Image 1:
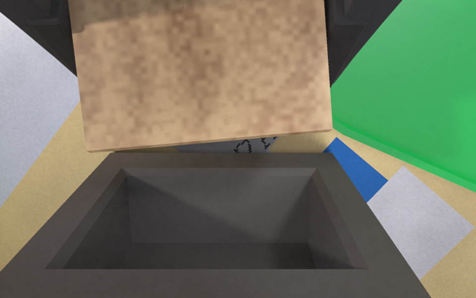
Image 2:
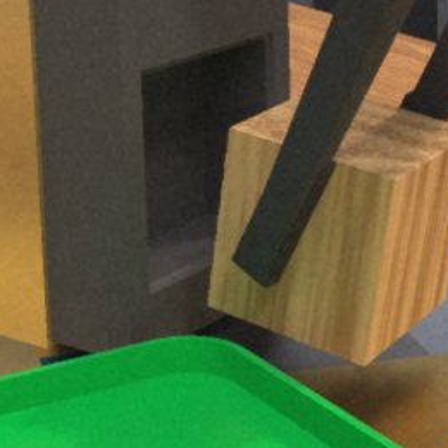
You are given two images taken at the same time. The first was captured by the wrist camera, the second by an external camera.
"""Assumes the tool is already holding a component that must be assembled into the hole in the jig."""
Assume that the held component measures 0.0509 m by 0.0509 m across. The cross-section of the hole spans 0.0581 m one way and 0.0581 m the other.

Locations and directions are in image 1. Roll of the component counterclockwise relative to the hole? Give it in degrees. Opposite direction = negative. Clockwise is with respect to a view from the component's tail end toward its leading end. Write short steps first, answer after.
Across its leading end, its midline runs from [120, 142] to [311, 125]
Matched to the hole, that would run from [120, 142] to [311, 125]
So it's rolled about 0°
Final answer: 0
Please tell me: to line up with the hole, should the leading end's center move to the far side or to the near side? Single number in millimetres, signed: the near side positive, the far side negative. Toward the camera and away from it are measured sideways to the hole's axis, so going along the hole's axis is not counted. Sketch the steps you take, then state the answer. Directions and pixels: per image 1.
Image 1: leading end at [215, 133], hole at [214, 205]
Image 2: leading end at [264, 191], hole at [214, 157]
Let g be the gap along the axis, d the offset away from image 1's camera, and s the offset to the right in image 1
s ≈ 0.6 mm
In image 1 it looks 18.5 mm out along the axis: 0.92 g + 0.39 d = 18.5
In image 2 it looks 6.9 mm across the axis (down is positive): 0.93 d + 0.38 s = 6.9
Solving: g = 17.1 mm, d = 7.2 mm
Final answer: 7.2
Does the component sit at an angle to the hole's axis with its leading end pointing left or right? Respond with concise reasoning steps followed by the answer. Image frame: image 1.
Leading end at [215, 133]
30 mm back along its center line: [204, 15]
If it were straight, that would be at [214, 13]
The difference has a component of 9.7 px left
At about 4.05 px/mm, that's 9.7 / 4.05 = 2.4 mm
Its tail end leans asin(2.4 / 30) = 5° that way, so its leading end points right
Final answer: Right
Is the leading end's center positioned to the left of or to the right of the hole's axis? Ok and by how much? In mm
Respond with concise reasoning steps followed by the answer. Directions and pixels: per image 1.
Leading end at [215, 133], hole at [214, 205]
Gap along the axis ≈ 17.0 mm
Pushed straight in, it lands at [216, 195]
Its miss has a component of 2.4 px right
Scale that way ≈ 3.82 px/mm
Offset = 2.4 / 3.82 = 0.6 mm
Final answer: Right, 0.6 mm
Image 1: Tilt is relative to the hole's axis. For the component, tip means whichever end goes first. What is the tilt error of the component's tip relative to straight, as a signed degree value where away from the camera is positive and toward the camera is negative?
-10°
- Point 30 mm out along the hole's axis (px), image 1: [212, 88]
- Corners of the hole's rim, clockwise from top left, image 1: [126, 169], [311, 169], [356, 263], [58, 263]
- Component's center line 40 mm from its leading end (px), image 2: [397, 236]
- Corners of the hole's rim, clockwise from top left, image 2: [145, 76], [270, 38], [274, 228], [154, 285]
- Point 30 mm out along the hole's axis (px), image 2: [304, 173]
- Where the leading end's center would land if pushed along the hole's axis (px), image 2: [214, 182]
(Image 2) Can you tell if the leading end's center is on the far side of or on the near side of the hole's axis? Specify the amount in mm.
Far side, 2.2 mm
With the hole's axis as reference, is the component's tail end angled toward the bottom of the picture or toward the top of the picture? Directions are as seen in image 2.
Down
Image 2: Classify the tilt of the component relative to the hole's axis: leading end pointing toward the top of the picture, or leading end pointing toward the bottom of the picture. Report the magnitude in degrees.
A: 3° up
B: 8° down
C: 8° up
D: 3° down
C
